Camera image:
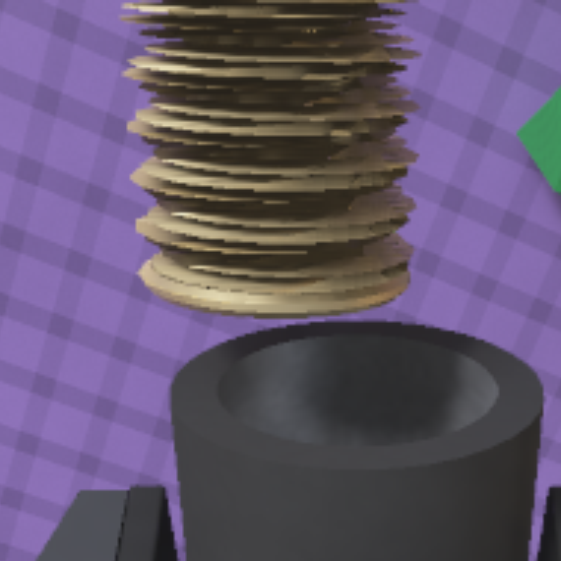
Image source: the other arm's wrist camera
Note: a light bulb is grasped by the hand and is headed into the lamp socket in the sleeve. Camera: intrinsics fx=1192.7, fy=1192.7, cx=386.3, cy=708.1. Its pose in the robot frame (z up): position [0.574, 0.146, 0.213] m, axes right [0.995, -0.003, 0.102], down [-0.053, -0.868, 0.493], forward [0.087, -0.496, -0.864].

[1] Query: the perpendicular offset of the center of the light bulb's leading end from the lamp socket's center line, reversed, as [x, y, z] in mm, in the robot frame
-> [3.9, -0.2, 1.2]
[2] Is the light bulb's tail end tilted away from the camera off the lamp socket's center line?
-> Yes
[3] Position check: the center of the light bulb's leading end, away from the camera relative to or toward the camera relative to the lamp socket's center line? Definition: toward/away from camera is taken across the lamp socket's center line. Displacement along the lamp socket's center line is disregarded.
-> Away
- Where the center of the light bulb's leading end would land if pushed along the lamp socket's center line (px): [281, 378]
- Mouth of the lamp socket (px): [357, 385]
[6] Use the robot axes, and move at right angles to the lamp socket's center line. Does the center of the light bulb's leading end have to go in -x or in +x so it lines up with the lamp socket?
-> +x
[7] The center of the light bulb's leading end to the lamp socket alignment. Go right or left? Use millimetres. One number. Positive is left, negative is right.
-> -4.0
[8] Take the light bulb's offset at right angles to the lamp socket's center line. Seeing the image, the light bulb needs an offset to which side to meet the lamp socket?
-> The right
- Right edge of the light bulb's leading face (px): [409, 287]
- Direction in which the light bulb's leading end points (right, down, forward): [-0.03, 0.84, 0.54]
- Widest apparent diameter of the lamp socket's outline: 280 px
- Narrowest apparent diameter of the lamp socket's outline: 111 px
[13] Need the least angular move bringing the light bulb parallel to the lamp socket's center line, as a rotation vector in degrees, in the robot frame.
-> [5, 0, 1]
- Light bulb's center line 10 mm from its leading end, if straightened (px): [268, 64]
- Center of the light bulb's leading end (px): [277, 285]
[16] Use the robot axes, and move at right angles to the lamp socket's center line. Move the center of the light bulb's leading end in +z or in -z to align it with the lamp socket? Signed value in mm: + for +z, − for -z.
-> +1.2
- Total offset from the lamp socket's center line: 4.1 mm
